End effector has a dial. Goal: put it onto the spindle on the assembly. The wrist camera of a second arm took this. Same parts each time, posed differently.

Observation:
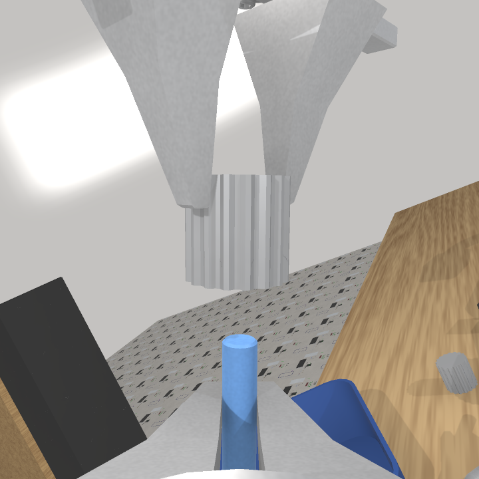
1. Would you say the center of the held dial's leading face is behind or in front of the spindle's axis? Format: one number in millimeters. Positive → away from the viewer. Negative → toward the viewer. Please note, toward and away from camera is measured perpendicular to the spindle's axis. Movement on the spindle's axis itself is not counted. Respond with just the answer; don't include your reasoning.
3.2
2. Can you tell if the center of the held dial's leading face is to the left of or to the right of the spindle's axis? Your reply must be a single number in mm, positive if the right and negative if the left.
-0.7
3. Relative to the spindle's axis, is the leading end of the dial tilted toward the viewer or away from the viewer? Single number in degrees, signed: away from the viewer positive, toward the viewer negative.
0
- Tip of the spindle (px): (239, 339)

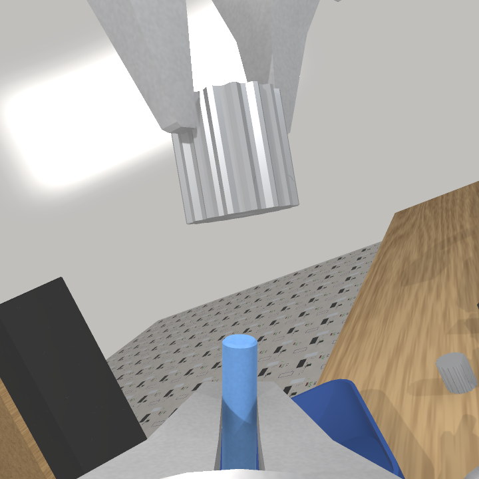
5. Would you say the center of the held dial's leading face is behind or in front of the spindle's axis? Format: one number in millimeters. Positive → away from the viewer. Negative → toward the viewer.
-4.0
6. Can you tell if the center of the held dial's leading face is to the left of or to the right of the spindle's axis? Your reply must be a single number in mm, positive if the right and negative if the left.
0.4
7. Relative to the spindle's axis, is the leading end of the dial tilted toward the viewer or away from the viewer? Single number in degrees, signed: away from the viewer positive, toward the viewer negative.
-6
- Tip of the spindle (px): (239, 339)

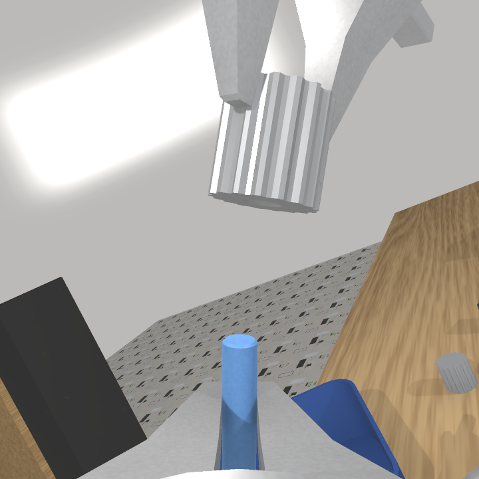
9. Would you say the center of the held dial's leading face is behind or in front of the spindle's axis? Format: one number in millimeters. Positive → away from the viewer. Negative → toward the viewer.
-1.7
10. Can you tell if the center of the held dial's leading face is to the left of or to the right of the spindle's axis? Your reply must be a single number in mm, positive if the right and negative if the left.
4.4
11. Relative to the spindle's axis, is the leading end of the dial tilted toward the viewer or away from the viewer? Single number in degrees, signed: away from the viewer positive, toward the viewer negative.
-8
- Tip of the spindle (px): (239, 339)
